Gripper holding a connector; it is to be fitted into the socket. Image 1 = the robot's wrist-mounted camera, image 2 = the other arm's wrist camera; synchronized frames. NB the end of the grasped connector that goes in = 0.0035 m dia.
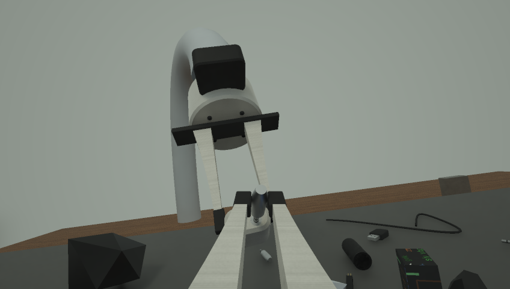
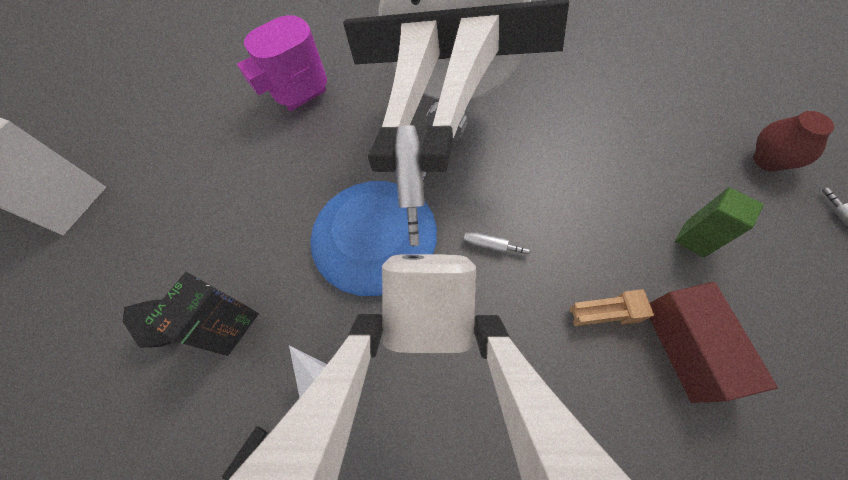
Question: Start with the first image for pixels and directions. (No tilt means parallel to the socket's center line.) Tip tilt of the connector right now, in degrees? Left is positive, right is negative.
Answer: +4°
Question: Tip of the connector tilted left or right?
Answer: Left
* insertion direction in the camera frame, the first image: [0.01, 0.65, 0.76]
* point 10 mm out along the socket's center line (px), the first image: (255, 213)
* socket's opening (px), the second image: (413, 257)
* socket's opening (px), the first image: (256, 220)
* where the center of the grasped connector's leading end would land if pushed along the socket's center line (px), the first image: (255, 222)
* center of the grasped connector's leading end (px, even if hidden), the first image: (255, 219)
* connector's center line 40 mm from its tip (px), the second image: (406, 129)
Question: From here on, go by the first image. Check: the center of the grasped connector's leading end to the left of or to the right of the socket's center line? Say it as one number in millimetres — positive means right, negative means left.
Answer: 0
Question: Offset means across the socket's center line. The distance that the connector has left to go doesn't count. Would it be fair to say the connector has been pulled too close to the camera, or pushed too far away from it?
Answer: pulled
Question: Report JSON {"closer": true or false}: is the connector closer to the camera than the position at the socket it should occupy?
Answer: {"closer": true}
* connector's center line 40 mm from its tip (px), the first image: (261, 190)
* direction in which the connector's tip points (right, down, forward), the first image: [-0.07, 0.65, 0.75]
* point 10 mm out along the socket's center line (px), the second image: (413, 229)
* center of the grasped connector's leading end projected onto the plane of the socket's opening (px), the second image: (414, 256)
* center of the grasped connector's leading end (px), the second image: (414, 245)
